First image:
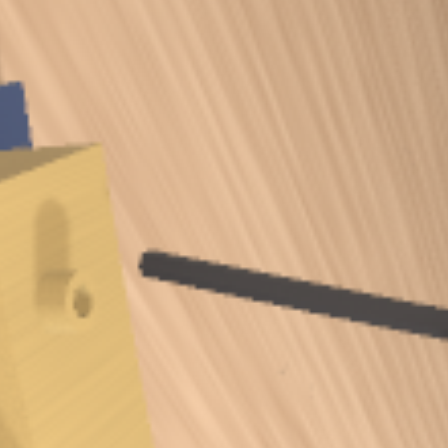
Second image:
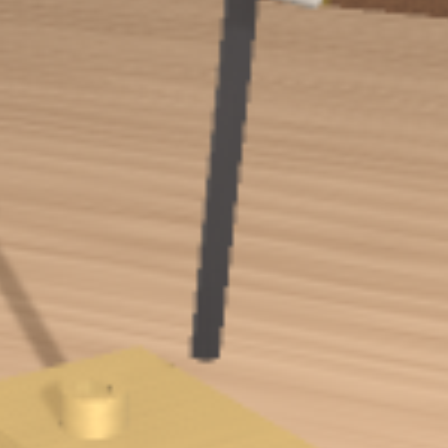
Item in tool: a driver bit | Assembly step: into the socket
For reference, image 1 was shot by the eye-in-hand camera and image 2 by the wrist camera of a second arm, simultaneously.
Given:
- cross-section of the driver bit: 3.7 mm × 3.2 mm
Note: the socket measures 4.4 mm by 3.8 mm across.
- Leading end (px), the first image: [144, 262]
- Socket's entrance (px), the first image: [83, 301]
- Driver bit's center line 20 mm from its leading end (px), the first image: [284, 291]
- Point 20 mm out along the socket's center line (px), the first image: [235, 302]
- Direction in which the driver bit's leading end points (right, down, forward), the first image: [-0.92, -0.16, 0.35]
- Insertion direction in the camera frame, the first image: [-0.94, 0.04, 0.33]
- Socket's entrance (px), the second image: [93, 387]
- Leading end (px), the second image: [204, 354]
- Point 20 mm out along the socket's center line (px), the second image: [95, 212]
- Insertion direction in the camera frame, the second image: [-0.02, 0.93, 0.37]
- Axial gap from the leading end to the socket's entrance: 0.5 mm
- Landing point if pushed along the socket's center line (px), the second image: [204, 358]
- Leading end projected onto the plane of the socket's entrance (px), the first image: [141, 262]
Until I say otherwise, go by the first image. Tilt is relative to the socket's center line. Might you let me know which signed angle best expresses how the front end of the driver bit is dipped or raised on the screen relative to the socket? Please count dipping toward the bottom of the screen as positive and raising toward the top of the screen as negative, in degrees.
-11°
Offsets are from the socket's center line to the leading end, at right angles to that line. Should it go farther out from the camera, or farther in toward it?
Farther in toward the camera, 14.3 mm.
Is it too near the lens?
No
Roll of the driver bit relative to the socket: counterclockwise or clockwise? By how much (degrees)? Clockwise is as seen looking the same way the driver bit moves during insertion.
Hard to tell from this view: probably between 19° clockwise and 13° counterclockwise. I'd look again from closer, or from another side.
